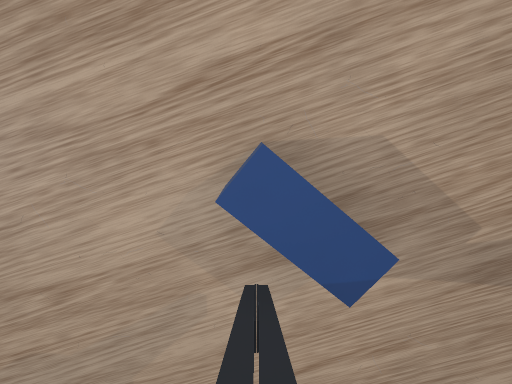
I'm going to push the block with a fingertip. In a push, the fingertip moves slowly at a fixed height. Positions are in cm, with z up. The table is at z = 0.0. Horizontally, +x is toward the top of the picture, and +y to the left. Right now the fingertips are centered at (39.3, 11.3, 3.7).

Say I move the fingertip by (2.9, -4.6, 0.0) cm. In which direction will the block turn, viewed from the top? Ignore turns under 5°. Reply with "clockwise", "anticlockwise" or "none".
anticlockwise

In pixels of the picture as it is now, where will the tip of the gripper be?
(340, 250)
